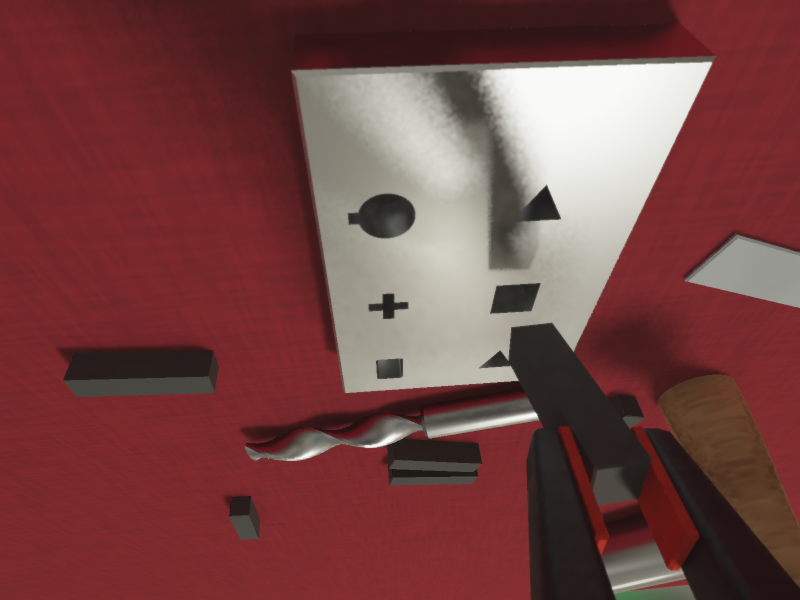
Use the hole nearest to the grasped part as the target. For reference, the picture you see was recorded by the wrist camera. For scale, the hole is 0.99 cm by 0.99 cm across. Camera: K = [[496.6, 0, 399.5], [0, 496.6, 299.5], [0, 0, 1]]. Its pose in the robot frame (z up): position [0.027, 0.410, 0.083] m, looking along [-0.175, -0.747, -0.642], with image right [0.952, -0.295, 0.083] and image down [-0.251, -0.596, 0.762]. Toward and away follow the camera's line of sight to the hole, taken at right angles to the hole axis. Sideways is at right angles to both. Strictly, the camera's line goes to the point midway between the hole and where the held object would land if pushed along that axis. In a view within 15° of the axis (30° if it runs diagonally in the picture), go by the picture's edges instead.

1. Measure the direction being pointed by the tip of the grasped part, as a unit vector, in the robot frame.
[-0.15, -0.30, -0.94]
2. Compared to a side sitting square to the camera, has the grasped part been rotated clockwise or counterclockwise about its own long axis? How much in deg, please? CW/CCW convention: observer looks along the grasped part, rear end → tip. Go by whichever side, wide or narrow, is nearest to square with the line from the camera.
Clockwise, 30.2 deg
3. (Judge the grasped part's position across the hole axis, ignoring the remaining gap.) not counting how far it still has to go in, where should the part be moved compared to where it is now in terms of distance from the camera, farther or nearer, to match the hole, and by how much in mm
farther, 1 mm
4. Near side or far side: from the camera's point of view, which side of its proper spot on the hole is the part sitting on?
Near side
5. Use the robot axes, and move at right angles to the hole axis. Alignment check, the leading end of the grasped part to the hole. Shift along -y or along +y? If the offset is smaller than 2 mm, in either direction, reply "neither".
neither
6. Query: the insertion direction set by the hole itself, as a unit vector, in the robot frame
[0.00, 0.00, -1.00]
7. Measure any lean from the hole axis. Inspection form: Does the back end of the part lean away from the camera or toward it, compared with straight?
The back end leans 17.0° toward the camera.
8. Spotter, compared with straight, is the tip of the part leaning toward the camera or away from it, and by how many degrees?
Away from the camera, 17.0°
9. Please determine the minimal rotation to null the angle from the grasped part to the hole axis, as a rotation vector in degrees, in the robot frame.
[17, -9, 0]
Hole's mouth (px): (514, 298)
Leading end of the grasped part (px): (529, 341)
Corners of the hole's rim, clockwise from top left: (496, 285), (540, 282), (531, 311), (489, 313)
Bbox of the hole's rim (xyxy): [489, 282, 540, 313]
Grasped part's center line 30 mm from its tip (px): (596, 449)
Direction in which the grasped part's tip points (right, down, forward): [-0.14, -0.50, 0.85]
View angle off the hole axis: 52.5 deg
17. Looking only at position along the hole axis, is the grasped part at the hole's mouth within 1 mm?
No
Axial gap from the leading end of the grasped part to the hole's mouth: 12 mm
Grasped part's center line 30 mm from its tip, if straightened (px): (573, 484)
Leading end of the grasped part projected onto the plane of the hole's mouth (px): (515, 296)
